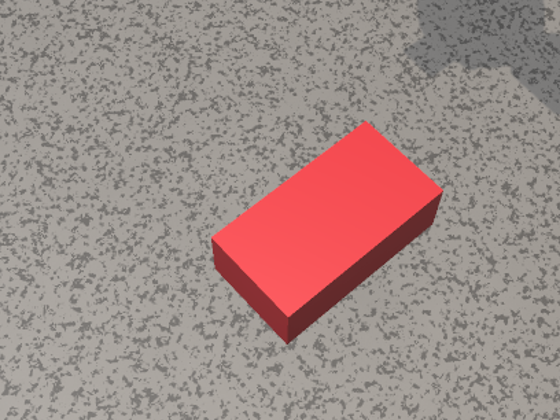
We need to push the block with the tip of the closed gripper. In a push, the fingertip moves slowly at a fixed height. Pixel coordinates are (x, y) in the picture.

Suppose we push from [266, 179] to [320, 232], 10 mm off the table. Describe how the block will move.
It slides along with almost no turn.
